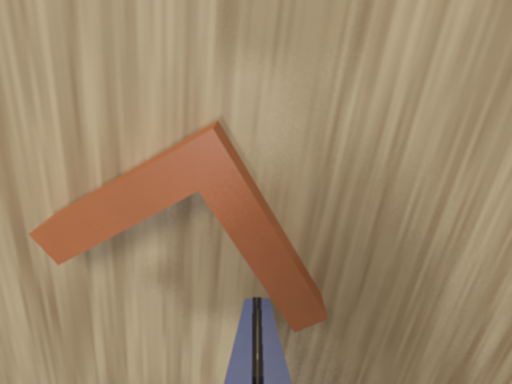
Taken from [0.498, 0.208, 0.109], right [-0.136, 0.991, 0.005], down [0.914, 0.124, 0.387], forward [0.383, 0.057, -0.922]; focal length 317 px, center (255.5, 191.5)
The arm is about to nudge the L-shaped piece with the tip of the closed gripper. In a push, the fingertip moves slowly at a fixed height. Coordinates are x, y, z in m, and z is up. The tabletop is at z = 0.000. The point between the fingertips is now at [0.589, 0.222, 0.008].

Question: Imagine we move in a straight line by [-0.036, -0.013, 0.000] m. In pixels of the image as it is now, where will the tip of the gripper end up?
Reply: [235, 223]

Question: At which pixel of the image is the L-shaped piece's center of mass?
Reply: [203, 222]

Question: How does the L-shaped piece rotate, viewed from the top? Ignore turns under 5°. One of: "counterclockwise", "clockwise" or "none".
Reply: counterclockwise
